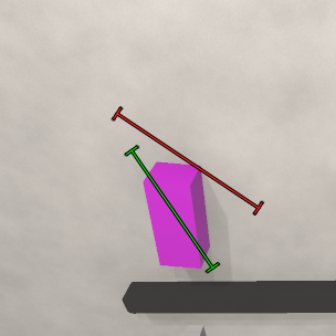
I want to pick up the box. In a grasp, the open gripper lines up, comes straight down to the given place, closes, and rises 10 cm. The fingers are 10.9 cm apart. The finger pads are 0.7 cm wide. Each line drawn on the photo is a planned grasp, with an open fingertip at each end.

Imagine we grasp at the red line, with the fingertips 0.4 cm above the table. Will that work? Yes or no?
No
